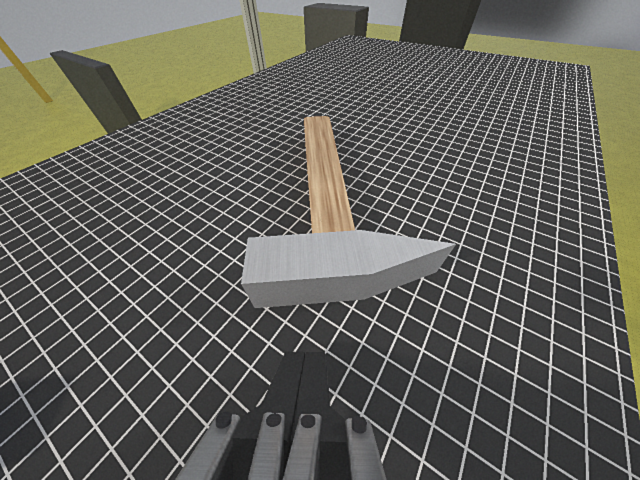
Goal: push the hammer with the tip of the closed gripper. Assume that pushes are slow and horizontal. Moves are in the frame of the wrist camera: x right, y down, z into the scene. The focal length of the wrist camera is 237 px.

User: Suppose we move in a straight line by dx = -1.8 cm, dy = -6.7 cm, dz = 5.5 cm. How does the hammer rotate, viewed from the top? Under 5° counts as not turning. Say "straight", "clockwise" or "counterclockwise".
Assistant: clockwise
